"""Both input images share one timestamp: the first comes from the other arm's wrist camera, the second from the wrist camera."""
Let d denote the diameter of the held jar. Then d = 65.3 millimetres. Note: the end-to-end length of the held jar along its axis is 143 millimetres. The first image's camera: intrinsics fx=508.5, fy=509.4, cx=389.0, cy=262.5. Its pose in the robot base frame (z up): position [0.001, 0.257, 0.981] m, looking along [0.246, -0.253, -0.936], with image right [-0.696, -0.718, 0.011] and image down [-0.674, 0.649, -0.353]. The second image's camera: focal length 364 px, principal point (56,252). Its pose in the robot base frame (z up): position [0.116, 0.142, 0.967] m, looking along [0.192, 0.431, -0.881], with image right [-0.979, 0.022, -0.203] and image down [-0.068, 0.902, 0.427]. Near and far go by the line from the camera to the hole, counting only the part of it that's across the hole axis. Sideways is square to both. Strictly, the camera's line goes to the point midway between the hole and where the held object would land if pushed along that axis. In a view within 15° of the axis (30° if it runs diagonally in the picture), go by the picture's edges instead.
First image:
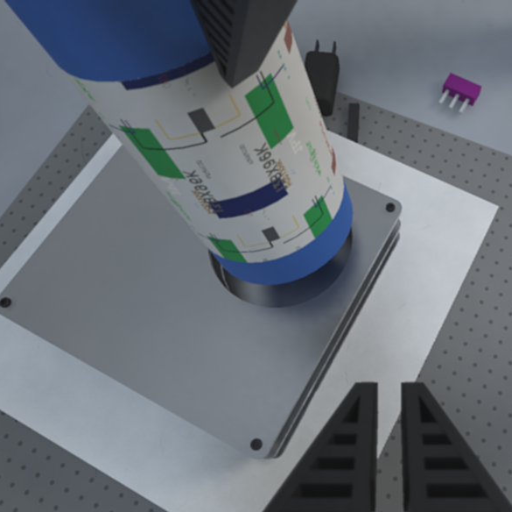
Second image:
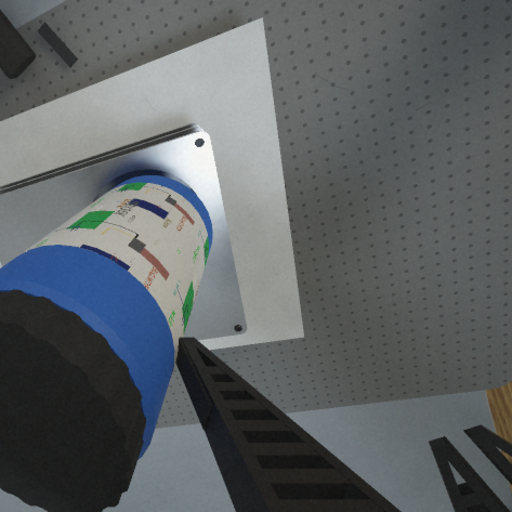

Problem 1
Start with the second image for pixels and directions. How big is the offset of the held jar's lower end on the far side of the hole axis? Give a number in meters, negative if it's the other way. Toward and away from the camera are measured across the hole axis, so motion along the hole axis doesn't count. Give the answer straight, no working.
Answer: -0.0027
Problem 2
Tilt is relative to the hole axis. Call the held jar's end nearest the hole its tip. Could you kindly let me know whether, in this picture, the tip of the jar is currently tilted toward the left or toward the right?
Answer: The tip is tilted toward the right.
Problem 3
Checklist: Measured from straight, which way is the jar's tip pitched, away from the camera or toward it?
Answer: The tip is pitched 3° away from the camera.
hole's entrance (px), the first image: (280,238)
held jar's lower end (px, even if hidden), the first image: (284,225)
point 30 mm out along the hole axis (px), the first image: (267,210)
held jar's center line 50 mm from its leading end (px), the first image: (239,145)
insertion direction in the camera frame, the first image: [-0.01, 0.35, 0.94]
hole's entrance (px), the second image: (144,226)
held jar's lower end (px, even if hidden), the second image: (151,231)
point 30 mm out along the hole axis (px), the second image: (144,246)
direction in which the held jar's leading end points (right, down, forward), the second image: [0.46, -0.38, 0.81]
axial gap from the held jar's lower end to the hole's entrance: 0.0162 m
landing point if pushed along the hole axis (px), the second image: (150,221)
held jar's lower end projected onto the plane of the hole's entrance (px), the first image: (290,239)
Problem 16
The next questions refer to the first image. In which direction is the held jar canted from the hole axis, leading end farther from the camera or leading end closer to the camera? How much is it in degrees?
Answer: closer, 15°
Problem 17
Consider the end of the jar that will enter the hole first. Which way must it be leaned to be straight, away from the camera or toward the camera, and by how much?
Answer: Away from the camera, 15°
